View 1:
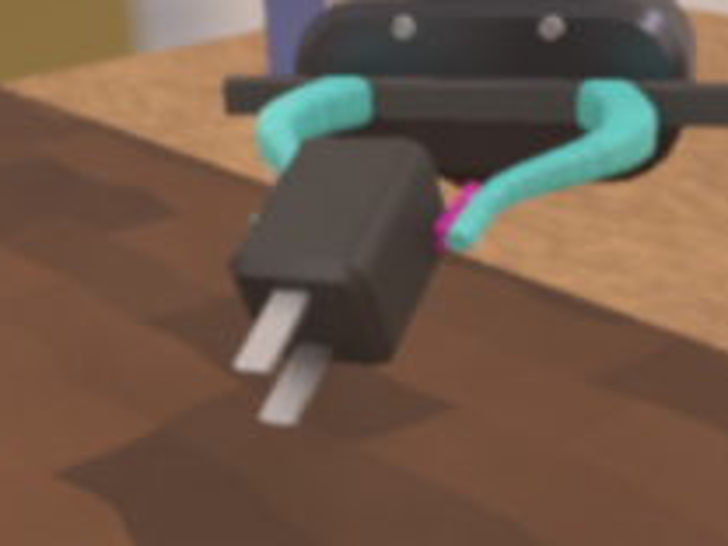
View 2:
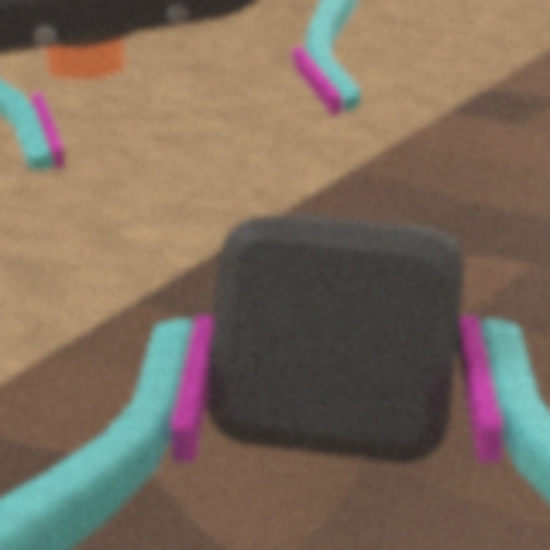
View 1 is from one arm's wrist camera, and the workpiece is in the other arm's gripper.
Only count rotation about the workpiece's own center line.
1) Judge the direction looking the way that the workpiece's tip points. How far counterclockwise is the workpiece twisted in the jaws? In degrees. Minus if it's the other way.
-6
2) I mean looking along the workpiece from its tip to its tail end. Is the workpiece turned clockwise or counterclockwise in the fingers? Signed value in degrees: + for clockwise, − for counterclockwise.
-6
